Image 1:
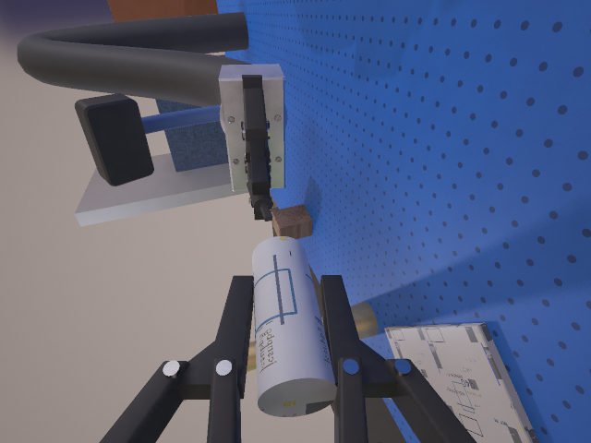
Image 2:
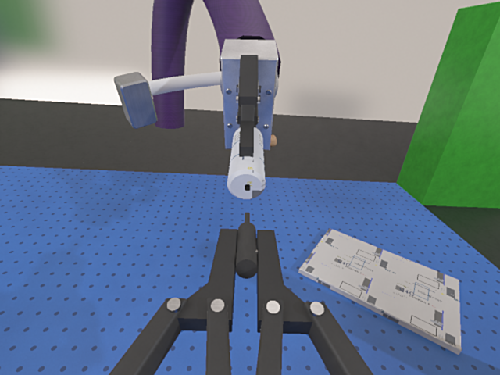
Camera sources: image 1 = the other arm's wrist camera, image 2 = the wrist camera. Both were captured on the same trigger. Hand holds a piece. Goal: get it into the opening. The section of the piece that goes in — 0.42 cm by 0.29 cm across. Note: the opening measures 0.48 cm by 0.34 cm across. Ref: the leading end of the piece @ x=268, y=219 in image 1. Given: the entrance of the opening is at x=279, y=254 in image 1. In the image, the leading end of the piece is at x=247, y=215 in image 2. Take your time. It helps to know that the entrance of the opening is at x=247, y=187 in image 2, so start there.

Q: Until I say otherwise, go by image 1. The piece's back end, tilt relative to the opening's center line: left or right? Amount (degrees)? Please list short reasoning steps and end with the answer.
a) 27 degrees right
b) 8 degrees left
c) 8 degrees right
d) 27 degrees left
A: Tip at x=268, y=219
20 mm back along its center line: x=261, y=198
If it were straight, that would be at x=266, y=198
The difference has a component of 5.1 px left
At about 1.77 px/mm, that's 5.1 / 1.77 = 2.9 mm
Its back end leans asin(2.9 / 20) = 8° that way, so its tip points right
Answer: b
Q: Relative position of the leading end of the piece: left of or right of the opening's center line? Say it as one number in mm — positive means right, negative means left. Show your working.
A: Tip at x=268, y=219, opening at x=279, y=254
Gap along the axis ≈ 27.6 mm
Pushed straight in, it lands at x=272, y=255
Its miss has a component of 7.3 px left
Scale that way ≈ 2.24 px/mm
Offset = 7.3 / 2.24 = 3.3 mm
Answer: -3.3
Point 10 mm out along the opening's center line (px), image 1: x=277, y=240
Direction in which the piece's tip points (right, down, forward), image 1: [0.27, 0.57, -0.78]
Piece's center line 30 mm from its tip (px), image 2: x=246, y=255
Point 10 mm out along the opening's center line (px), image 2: x=247, y=198
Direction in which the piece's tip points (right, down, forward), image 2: [0.01, -0.49, 0.87]
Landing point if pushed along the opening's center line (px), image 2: x=248, y=183
